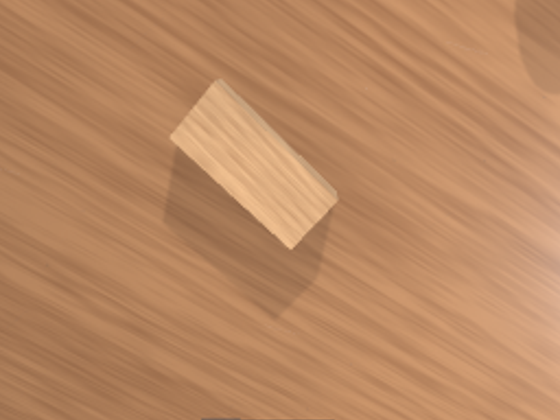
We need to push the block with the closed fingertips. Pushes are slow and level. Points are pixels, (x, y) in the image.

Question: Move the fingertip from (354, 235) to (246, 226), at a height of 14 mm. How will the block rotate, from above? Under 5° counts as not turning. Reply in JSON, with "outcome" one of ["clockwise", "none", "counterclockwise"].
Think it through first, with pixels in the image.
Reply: In the image, it goes mostly left.
The center of mass is at (256, 166).
The push's line passes below the center of mass.
Pushing left, below the center of mass, turns it clockwise.
Answer: {"outcome": "clockwise"}
